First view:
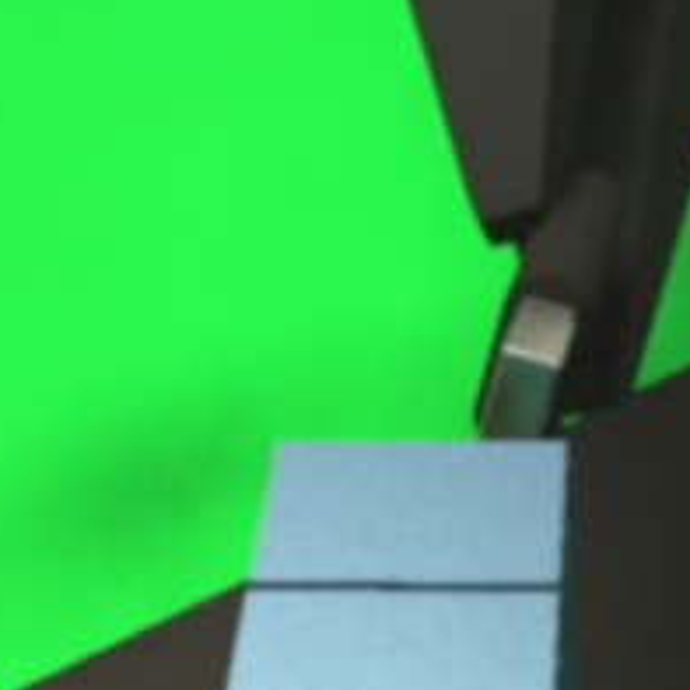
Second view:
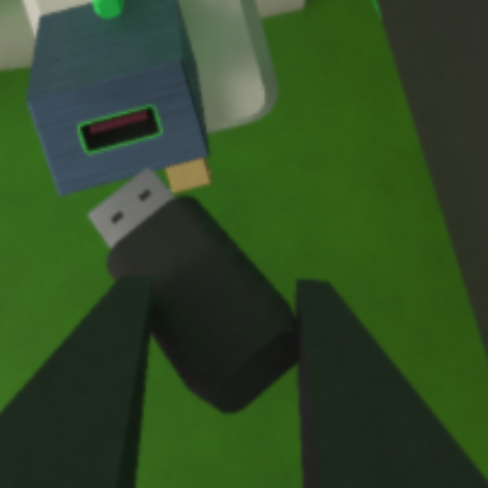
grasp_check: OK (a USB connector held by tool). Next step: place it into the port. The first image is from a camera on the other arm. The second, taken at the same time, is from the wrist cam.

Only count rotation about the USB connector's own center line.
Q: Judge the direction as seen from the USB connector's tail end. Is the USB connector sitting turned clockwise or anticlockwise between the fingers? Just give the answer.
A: anticlockwise
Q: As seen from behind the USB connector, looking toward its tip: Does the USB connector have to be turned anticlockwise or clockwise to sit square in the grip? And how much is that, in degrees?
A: 32° clockwise
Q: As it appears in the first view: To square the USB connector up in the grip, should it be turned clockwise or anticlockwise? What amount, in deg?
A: 32° anticlockwise
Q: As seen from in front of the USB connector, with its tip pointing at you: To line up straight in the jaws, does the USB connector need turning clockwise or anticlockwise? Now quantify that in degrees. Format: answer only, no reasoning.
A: 32° anticlockwise
